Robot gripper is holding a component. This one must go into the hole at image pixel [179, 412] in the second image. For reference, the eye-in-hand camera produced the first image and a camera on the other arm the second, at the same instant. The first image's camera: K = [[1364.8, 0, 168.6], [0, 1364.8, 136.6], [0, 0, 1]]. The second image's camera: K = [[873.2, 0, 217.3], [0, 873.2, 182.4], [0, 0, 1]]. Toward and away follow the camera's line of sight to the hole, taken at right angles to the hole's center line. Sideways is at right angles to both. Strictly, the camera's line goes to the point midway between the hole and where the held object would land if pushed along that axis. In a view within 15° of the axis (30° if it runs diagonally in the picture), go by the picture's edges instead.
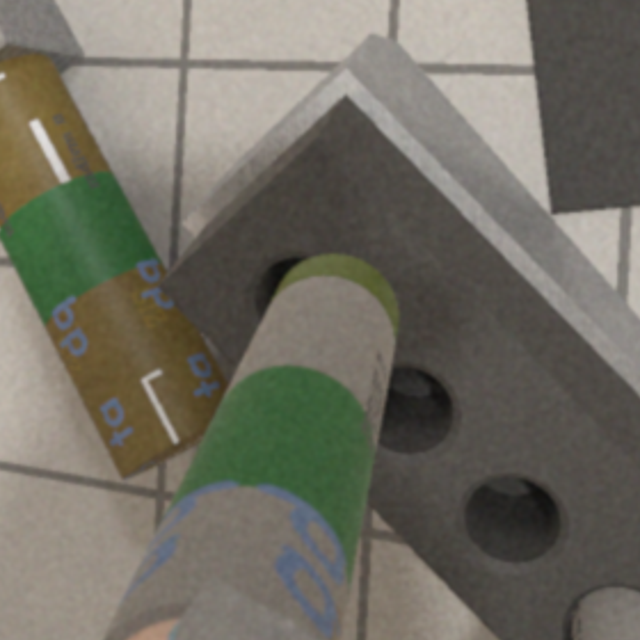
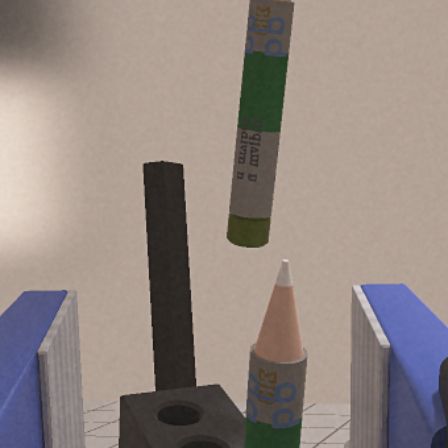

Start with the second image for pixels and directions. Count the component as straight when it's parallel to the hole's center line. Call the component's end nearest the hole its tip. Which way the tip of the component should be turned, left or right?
It should be turned to the right.
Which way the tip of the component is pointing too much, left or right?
It points too much to the left.
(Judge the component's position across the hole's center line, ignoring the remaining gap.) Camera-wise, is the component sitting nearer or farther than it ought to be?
farther
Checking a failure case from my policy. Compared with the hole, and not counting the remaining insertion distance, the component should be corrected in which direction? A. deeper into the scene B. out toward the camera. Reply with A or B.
B
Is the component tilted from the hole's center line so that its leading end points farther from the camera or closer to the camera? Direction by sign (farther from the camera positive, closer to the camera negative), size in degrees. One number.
-1
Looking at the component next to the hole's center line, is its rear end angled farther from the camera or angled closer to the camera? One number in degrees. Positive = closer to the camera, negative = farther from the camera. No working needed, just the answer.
-1
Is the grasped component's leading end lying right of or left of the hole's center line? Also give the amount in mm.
Right, 17.1 mm
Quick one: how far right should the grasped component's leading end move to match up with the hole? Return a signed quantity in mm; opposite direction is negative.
-17.1
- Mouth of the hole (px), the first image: (299, 304)
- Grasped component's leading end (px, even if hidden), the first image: (336, 311)
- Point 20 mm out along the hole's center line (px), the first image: (275, 356)
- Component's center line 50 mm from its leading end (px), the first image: (260, 539)
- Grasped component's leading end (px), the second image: (247, 242)
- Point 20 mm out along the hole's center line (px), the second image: (182, 349)
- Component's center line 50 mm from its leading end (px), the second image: (264, 71)
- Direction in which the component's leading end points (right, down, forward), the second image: [-0.09, 0.97, 0.21]
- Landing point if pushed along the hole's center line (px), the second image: (237, 398)
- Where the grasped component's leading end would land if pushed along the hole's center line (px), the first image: (382, 189)
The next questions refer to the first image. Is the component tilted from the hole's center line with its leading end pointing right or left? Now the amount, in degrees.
0°
